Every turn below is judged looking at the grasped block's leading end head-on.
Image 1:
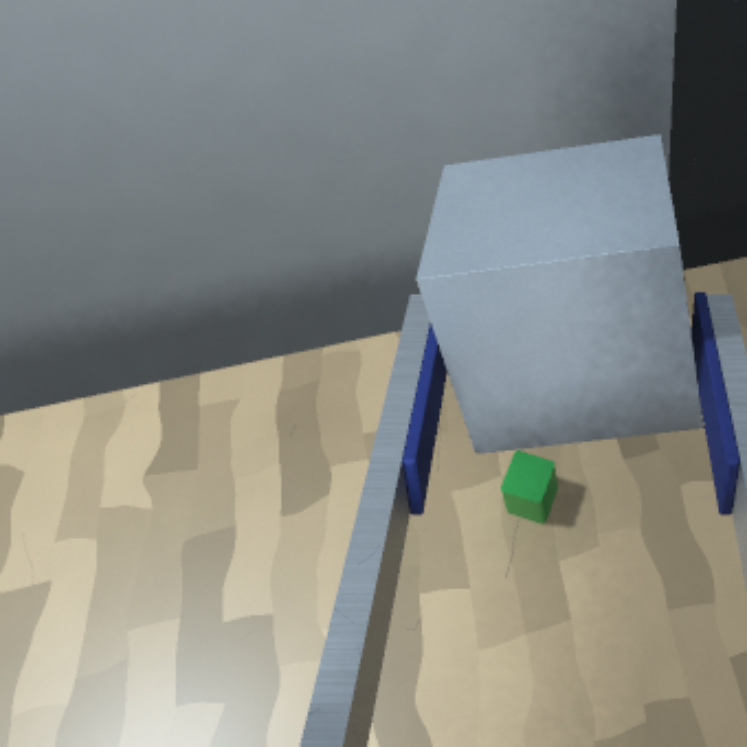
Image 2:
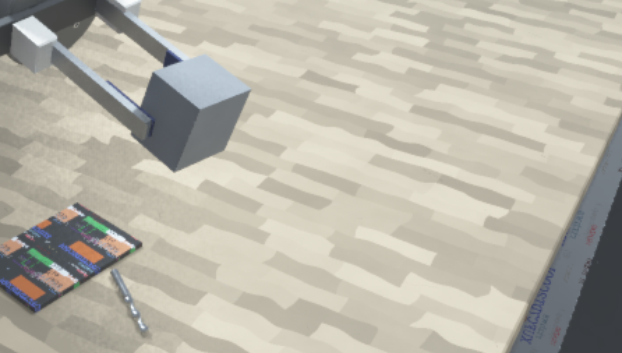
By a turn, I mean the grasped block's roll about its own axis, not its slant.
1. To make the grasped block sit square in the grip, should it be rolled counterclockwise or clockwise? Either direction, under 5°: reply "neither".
counterclockwise
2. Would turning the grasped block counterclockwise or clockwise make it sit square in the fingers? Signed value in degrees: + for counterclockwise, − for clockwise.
10
